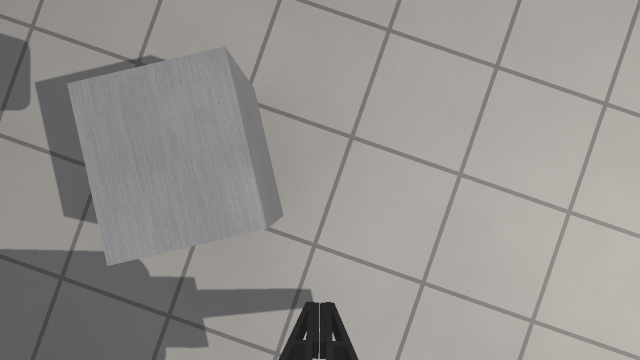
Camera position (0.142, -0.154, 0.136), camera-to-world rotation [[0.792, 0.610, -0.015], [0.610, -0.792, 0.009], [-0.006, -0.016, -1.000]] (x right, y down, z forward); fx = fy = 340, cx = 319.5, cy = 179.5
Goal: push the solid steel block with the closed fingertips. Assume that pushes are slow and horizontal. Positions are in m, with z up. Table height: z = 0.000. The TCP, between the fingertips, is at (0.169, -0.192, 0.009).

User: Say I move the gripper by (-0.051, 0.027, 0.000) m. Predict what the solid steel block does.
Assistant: It slides, and turns counterclockwise by about 20° (seen from above).

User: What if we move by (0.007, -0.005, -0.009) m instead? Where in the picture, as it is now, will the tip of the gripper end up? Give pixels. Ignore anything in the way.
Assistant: (326, 324)

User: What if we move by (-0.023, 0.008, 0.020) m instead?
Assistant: (277, 269)

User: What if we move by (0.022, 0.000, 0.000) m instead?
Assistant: (366, 346)

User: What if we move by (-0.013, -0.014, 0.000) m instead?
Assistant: (269, 318)
